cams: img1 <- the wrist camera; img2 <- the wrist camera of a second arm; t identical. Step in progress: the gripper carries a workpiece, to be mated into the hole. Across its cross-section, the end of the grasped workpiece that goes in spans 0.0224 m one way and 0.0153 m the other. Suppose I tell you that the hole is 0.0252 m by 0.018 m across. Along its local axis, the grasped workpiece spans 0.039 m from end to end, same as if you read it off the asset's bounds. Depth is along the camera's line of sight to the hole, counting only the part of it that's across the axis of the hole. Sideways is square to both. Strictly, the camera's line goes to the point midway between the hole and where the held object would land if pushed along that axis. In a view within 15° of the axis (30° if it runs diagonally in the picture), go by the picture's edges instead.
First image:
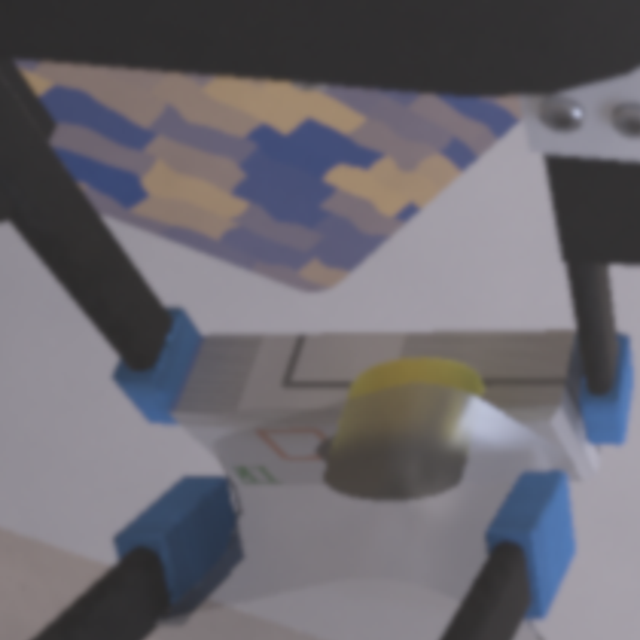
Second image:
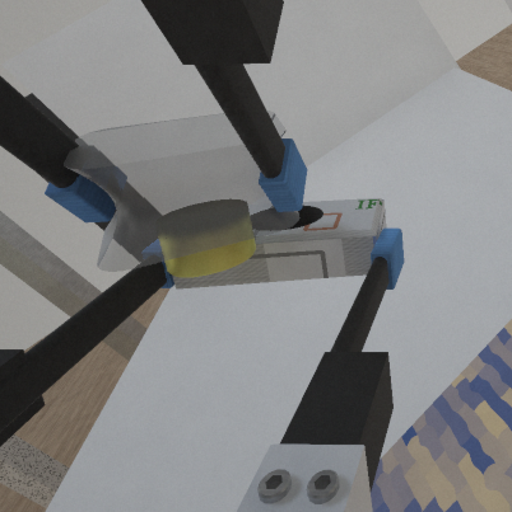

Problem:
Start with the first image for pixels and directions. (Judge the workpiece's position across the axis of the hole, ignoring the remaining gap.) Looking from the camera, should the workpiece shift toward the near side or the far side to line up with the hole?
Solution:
Far side
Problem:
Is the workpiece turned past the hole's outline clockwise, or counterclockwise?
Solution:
counterclockwise
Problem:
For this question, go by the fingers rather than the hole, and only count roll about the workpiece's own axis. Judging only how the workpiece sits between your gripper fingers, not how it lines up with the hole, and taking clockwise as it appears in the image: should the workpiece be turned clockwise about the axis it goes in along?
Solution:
Yes
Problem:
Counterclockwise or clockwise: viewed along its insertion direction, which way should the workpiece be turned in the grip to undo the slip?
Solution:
It should be turned clockwise in the grip.
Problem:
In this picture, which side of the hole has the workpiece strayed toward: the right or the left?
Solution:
It has strayed toward the right.
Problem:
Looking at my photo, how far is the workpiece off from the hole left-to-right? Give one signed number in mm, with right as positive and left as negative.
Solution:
+1 mm
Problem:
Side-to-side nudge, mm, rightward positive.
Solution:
-1 mm
